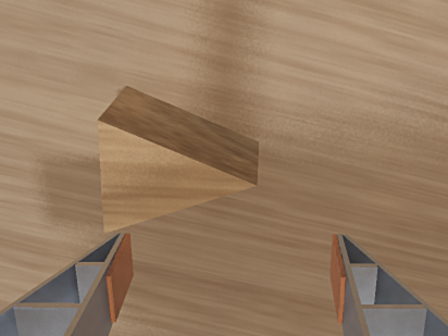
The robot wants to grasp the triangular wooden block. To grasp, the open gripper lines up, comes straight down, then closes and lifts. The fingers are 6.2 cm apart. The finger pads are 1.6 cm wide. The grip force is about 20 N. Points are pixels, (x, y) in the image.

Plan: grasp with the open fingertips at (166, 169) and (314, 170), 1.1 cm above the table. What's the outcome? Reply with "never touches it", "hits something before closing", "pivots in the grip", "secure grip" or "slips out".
hits something before closing
